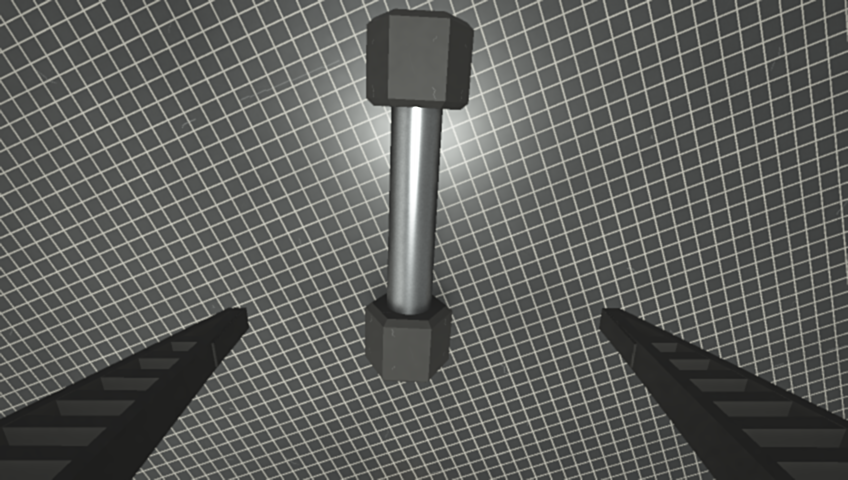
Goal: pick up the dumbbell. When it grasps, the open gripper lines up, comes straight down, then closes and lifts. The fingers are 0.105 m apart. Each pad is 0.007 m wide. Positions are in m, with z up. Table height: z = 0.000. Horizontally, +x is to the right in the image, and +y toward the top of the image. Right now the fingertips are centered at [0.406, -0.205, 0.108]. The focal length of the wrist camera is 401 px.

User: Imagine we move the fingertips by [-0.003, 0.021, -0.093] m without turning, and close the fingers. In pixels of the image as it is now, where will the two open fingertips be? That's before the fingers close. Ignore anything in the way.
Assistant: [312, 189] and [521, 190]

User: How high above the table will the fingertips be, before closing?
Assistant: 0.016 m

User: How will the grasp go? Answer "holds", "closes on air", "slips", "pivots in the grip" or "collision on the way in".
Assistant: holds

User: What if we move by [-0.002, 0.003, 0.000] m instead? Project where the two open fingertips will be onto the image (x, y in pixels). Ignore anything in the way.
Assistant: [239, 308] and [594, 308]

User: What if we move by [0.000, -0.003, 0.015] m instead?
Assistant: [226, 354] and [621, 355]

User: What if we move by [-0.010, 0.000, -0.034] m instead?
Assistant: [259, 274] and [537, 274]

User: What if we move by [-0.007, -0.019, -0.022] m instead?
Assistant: [261, 333] and [549, 334]

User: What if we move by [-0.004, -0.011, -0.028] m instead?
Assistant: [271, 307] and [553, 307]

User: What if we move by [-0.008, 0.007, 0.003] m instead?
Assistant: [210, 300] and [579, 301]

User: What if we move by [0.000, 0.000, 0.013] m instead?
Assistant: [228, 341] and [620, 341]
